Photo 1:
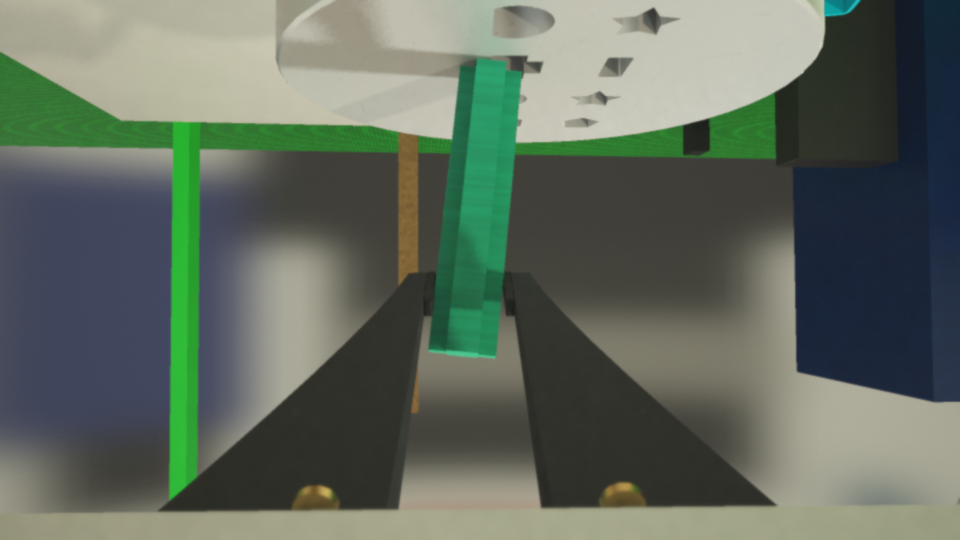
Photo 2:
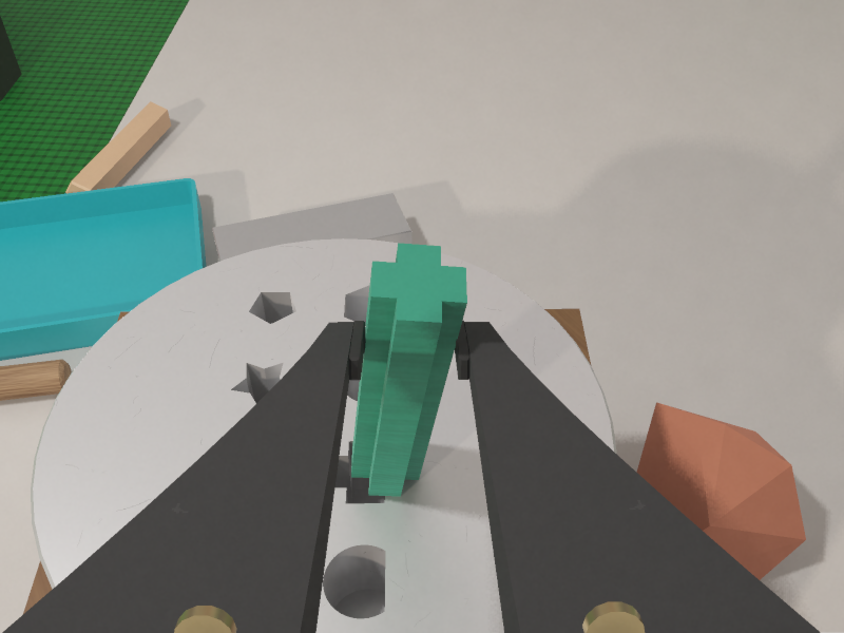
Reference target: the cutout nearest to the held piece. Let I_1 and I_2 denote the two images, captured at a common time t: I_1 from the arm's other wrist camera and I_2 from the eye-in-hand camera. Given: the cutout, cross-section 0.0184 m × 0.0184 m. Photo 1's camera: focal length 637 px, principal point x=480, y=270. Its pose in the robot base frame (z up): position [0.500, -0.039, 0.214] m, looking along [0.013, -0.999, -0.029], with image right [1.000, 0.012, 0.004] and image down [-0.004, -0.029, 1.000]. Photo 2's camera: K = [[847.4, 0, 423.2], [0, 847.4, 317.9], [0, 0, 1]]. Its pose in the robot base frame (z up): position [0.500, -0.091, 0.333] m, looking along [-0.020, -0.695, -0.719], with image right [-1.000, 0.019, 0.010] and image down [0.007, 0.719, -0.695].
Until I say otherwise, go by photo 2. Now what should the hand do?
Swing the held piece's rear end 5.2° left and 10.2° to the far side, pivoting on its tip. Shift the held piece 4.8 mm left. Then guide it straight in.
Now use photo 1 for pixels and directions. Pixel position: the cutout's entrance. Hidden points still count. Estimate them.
x=508, y=67
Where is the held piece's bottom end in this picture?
x=490, y=75
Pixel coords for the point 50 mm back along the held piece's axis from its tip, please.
x=472, y=252
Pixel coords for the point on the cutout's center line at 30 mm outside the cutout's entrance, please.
x=508, y=177
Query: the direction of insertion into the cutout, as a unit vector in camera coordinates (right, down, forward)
[0.00, -1.00, 0.03]
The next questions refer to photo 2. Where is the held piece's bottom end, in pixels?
x=385, y=464
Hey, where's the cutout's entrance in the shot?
x=366, y=471
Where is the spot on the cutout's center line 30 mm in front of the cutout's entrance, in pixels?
x=361, y=395
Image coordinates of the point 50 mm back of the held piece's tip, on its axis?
x=404, y=359
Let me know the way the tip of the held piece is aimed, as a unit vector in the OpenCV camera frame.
[-0.12, 0.56, 0.82]
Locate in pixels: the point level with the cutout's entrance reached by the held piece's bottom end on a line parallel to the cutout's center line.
x=385, y=468
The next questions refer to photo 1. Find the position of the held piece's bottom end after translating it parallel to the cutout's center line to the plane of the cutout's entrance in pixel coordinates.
x=490, y=68
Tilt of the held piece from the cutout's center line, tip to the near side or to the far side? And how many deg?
Far side, 10.1°
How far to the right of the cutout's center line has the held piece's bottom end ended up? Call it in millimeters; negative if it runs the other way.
-4.8
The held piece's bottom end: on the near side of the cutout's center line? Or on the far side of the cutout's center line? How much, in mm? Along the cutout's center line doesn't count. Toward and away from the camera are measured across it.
Far side, 0.6 mm
